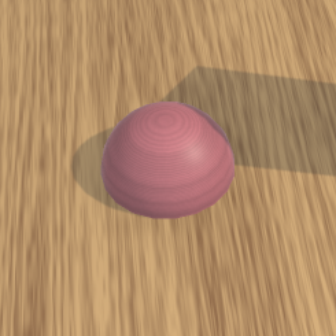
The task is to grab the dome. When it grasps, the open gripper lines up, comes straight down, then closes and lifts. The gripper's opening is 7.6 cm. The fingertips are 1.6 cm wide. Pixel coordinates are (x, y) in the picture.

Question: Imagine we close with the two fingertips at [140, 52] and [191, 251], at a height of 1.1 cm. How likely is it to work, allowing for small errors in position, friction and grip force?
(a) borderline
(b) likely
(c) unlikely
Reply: a
